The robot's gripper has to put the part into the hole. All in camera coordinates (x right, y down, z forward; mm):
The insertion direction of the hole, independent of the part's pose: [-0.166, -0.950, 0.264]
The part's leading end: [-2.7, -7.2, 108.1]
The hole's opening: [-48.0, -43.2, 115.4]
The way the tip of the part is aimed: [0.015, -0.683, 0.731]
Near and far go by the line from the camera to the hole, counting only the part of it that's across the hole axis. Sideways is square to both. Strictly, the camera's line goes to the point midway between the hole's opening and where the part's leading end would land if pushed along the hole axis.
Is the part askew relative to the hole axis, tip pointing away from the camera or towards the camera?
away
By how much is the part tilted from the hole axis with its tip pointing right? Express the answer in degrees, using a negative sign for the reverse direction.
+14
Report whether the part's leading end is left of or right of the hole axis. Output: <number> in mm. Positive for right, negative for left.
+38
